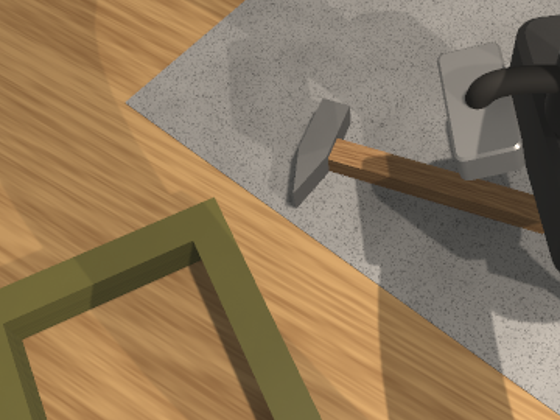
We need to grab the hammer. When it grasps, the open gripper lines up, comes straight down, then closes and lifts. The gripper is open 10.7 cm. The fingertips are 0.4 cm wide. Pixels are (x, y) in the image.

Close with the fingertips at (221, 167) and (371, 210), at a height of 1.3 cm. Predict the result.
It's held firmly, and lifts cleanly.
